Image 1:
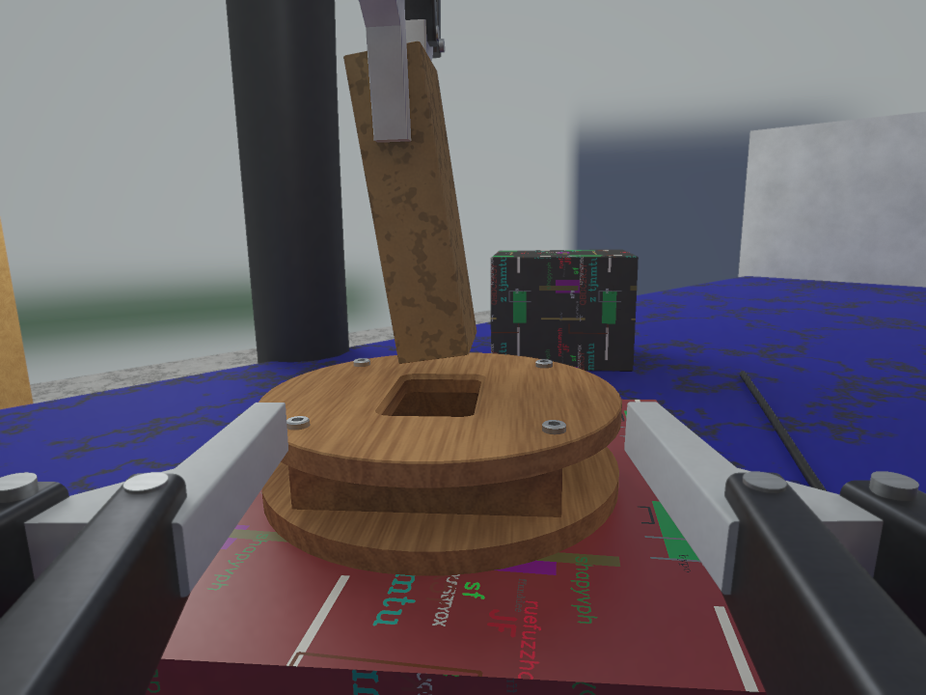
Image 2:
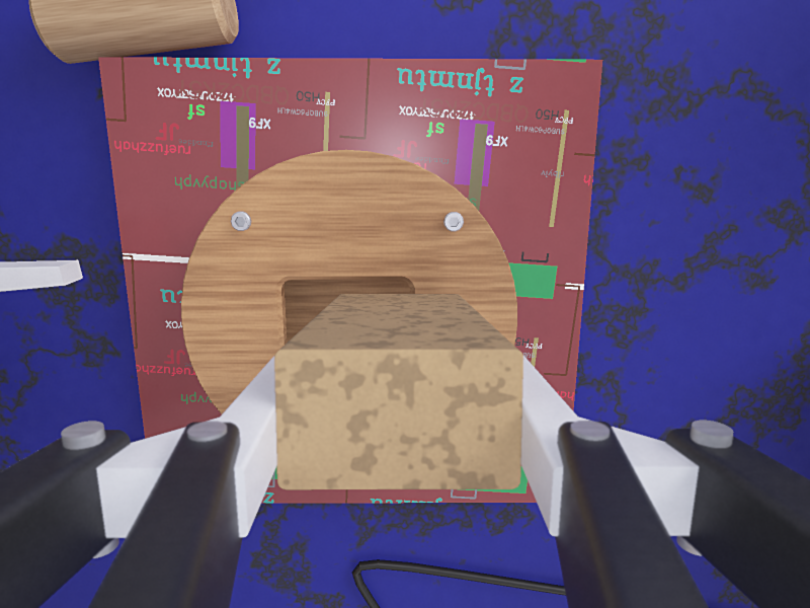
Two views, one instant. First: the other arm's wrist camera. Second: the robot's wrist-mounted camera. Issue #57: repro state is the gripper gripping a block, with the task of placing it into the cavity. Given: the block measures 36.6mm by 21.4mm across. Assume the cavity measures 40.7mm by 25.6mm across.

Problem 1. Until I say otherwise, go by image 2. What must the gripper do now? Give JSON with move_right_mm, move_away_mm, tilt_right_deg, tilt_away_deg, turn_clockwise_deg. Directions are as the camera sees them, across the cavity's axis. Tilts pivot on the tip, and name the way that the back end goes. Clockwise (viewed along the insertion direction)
{"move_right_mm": -16.7, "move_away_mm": 3.1, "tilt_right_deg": 1, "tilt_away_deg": 8, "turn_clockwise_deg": 0}
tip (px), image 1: (440, 346)
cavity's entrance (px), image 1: (435, 392)
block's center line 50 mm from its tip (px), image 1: (415, 189)
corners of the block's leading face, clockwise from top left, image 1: (418, 339), (477, 331), (468, 355), (398, 364)
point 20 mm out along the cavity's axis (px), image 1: (433, 327)
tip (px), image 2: (399, 329)
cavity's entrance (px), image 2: (346, 320)
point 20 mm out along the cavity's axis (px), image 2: (339, 339)
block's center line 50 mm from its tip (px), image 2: (399, 366)
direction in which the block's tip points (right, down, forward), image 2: [-0.01, -0.11, 0.99]
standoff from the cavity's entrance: 11 mm
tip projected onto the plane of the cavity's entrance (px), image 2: (399, 319)
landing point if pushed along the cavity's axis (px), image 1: (441, 377)
